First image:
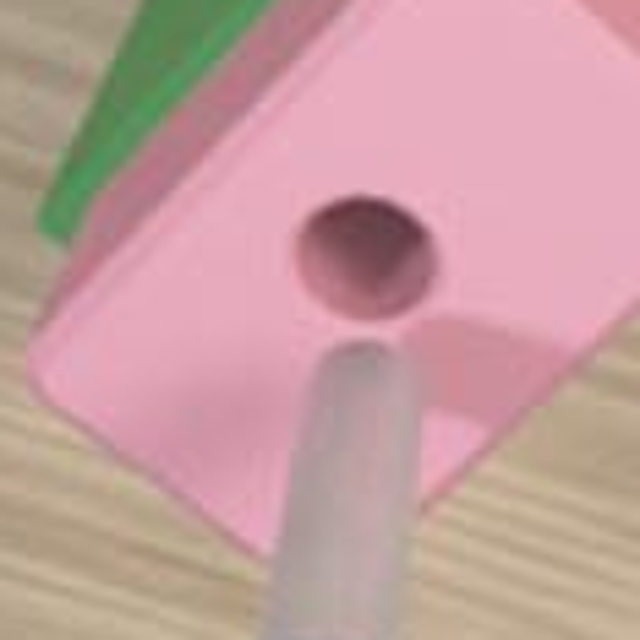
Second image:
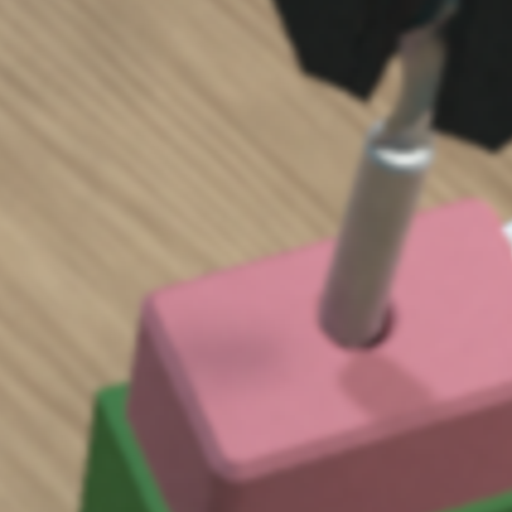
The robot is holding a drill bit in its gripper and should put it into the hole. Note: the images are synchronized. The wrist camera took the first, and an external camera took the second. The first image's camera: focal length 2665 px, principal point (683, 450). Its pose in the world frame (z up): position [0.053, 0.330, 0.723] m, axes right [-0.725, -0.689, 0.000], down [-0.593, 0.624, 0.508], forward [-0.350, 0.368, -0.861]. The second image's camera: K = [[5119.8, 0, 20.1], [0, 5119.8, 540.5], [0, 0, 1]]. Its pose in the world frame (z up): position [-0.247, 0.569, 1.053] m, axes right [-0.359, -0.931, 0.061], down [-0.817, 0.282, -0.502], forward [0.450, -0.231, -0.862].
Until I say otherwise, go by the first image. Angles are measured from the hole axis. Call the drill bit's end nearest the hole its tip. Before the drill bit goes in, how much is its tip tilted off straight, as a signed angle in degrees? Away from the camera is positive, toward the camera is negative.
+2°

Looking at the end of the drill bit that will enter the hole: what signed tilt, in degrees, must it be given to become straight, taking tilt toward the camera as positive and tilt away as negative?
2°

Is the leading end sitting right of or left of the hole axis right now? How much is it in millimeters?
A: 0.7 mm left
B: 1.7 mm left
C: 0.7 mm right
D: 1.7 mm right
D

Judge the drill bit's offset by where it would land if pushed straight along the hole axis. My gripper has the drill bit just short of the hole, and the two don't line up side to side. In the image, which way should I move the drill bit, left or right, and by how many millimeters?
Left, 1.7 mm

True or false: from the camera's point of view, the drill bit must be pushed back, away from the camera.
False

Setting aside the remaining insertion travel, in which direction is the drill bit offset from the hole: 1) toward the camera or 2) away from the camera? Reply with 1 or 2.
2
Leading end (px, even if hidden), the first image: (367, 386)
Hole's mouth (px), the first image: (364, 266)
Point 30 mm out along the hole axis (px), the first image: (304, 527)
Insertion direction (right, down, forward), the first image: [0.00, -0.51, 0.86]
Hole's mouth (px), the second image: (355, 315)
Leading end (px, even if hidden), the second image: (347, 322)
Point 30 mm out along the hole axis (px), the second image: (389, 162)
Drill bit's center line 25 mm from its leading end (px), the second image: (385, 193)
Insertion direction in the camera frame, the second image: [-0.06, 0.50, 0.86]
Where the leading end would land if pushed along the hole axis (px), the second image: (340, 351)
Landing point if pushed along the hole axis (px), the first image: (376, 340)

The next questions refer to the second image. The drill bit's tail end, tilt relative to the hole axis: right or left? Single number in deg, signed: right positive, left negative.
2

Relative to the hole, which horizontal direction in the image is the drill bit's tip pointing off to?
Left
